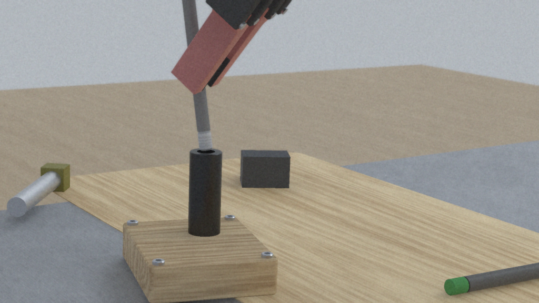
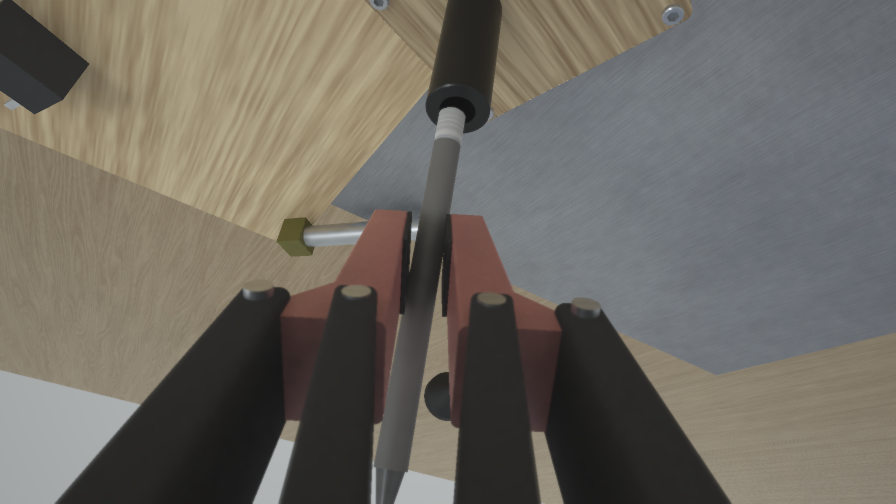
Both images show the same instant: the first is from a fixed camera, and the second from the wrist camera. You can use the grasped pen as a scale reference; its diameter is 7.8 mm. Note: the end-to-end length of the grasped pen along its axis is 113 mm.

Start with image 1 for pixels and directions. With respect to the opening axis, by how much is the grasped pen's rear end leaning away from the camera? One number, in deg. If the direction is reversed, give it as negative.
5.1
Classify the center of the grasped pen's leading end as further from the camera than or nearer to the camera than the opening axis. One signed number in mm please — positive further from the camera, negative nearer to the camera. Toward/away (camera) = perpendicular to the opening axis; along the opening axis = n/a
1
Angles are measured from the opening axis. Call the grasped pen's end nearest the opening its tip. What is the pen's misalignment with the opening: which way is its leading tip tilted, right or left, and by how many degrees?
Right, 7.9 degrees
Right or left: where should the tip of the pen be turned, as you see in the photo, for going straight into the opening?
left
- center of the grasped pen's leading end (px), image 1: [206, 149]
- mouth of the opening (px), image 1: [206, 151]
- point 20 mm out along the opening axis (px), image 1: [206, 117]
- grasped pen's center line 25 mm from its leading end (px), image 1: [201, 107]
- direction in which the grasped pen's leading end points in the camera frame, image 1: [0.11, 0.99, 0.13]
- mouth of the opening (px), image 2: [457, 110]
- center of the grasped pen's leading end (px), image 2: [452, 113]
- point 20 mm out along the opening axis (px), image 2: [448, 162]
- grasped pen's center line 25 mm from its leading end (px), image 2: [439, 187]
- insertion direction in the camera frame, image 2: [0.13, -0.84, 0.53]
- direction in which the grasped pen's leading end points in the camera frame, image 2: [0.15, -0.91, 0.38]
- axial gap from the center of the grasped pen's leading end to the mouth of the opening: 1 mm
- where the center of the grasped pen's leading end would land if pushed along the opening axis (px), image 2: [452, 111]
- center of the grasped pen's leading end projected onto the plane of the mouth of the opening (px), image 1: [206, 150]
